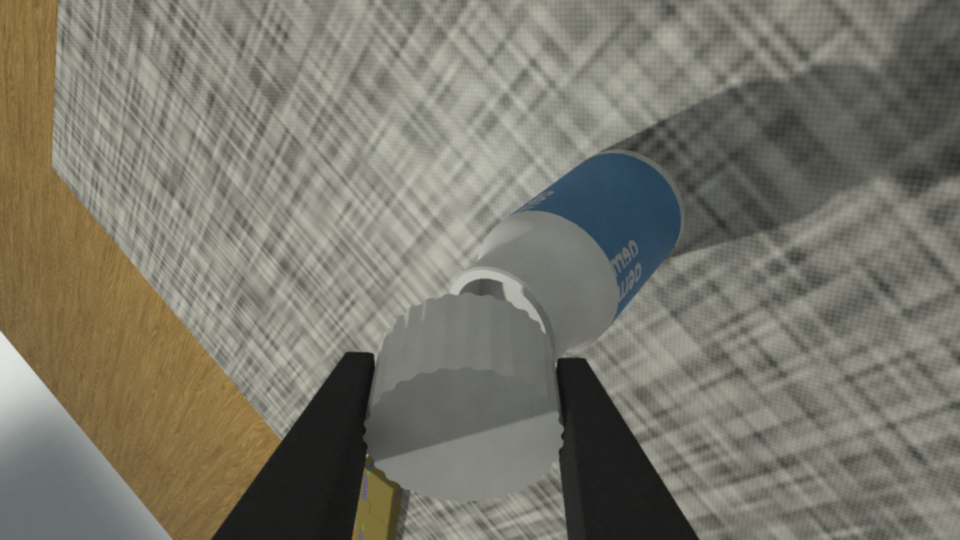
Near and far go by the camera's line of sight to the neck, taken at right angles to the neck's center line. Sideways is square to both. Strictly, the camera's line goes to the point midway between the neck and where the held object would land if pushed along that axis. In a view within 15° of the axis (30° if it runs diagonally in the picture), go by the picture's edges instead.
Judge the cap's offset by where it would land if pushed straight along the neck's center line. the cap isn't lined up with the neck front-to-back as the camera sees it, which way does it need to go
back, away from the camera
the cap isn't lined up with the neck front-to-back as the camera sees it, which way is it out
forward, toward the camera
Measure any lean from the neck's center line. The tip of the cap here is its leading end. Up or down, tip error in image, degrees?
Up 29°
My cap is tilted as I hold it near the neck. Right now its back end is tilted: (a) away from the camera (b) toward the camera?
b
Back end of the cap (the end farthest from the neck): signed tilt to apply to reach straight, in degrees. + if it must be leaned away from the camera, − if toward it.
19°
